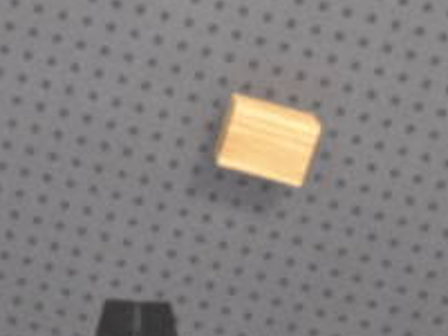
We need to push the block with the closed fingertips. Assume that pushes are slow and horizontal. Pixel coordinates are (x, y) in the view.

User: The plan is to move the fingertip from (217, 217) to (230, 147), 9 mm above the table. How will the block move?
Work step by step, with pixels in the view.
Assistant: In the view, it goes mostly up.
The center of mass is at (265, 139).
The push's line passes left of the center of mass.
Pushing up, left of the center of mass, turns it clockwise.
Answer: It slides, and turns clockwise by about 25° (seen from above).
